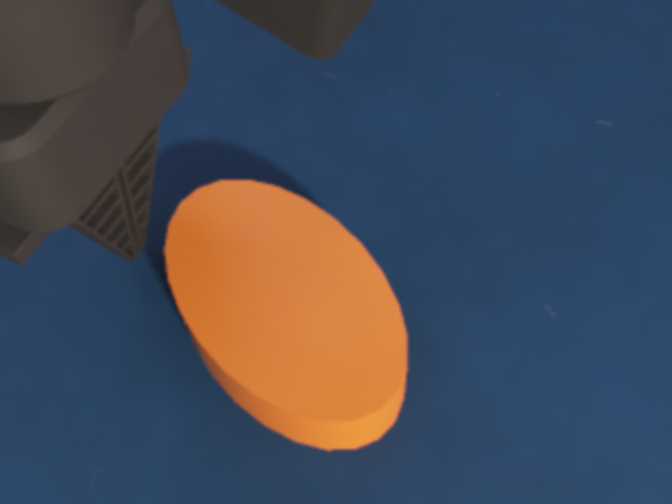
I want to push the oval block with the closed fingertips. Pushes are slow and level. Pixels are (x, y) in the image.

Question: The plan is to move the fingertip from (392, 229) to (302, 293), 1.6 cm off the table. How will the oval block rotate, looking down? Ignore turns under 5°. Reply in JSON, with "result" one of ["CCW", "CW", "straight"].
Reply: {"result": "straight"}
